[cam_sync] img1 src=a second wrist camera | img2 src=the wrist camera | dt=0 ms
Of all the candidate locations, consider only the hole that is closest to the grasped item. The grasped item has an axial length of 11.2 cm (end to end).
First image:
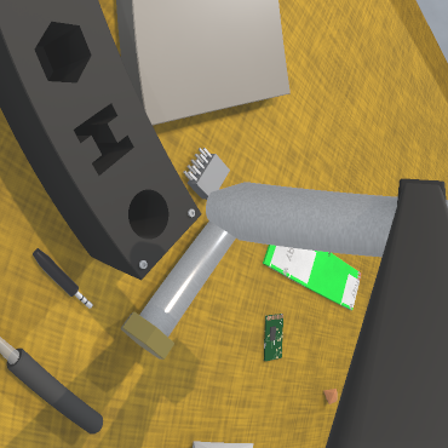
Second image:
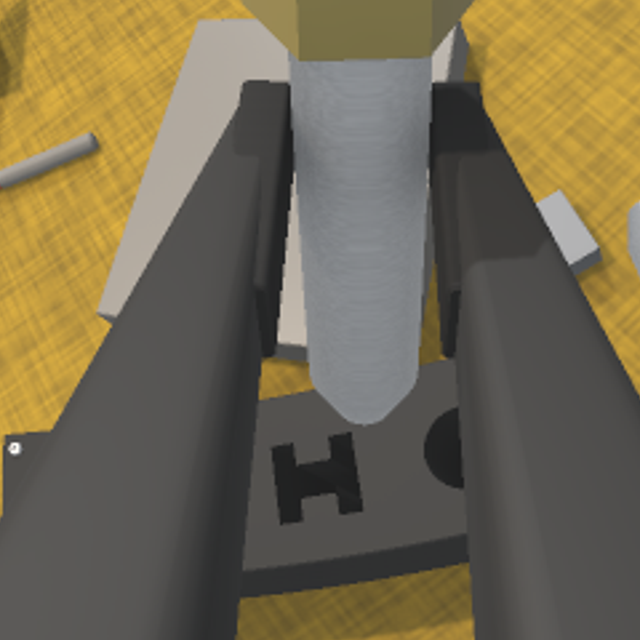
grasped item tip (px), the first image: (212, 206)
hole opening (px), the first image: (149, 214)
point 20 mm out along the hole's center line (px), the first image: (172, 219)
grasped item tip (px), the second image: (364, 403)
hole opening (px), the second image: (468, 446)
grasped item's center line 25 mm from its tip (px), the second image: (363, 331)
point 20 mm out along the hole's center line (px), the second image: (451, 430)
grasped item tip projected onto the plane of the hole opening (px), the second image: (428, 453)
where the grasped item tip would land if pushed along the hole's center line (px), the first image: (138, 195)

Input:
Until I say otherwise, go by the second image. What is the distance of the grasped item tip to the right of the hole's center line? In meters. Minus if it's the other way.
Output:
-0.0106

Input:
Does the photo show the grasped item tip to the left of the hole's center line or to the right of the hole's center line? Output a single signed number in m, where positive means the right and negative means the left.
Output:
-0.0106

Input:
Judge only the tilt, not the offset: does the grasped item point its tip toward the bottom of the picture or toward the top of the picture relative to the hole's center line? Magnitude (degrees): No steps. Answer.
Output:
19 deg down

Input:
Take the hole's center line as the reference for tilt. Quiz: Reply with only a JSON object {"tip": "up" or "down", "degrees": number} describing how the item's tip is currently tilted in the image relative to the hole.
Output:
{"tip": "down", "degrees": 19}
